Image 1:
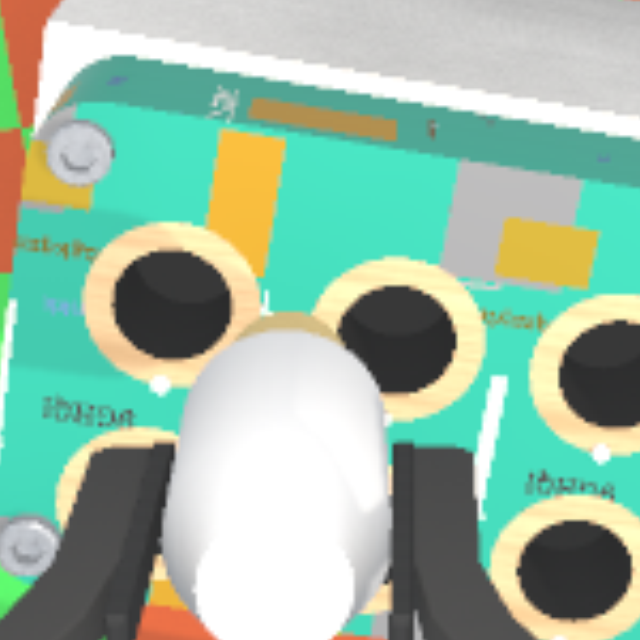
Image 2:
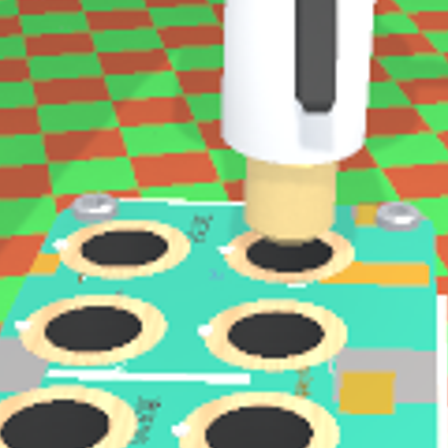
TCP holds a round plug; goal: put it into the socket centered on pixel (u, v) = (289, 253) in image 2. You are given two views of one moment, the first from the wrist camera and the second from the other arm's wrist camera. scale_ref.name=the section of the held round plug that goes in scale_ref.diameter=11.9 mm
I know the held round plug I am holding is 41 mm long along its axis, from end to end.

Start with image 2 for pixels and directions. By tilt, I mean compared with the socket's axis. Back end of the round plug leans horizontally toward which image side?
Right
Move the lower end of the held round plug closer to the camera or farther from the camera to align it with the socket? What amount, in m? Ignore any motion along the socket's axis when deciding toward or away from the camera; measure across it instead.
farther, 0.0128 m
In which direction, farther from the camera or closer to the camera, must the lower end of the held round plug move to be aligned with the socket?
farther
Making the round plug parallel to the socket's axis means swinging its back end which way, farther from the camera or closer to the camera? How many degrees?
farther, 2 degrees
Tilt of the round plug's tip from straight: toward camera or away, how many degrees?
Away, 2°
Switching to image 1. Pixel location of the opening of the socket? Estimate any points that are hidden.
(172, 305)
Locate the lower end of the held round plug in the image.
(288, 360)
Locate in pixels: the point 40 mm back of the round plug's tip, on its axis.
(275, 581)
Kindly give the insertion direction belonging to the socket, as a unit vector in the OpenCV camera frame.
[0.00, -0.25, 0.97]
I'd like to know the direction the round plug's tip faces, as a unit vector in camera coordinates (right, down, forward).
[-0.05, -0.21, 0.98]
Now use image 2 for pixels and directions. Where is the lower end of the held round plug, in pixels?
(288, 229)
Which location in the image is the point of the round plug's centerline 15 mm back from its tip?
(293, 126)
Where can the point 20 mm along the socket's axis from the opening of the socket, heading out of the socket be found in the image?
(289, 122)
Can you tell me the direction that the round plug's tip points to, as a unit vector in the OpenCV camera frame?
[-0.08, 0.89, 0.46]
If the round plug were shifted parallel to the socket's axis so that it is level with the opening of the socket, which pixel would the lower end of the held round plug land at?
(288, 295)
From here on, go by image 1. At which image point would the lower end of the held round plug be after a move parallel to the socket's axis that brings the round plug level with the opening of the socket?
(295, 317)
